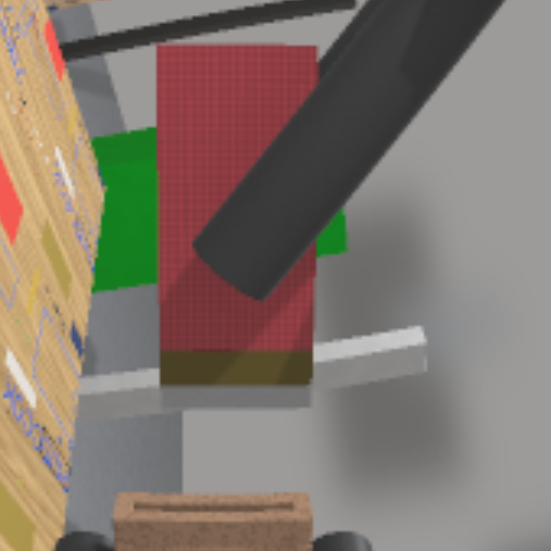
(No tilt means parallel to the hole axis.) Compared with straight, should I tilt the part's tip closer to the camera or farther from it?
Farther from the camera.
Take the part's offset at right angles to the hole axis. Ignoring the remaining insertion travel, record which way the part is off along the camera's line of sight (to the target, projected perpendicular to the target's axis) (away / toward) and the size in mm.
Away, 7.4 mm
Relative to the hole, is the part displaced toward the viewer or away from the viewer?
Away from the viewer
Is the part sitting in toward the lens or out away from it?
out
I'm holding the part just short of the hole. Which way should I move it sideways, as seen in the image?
Left.
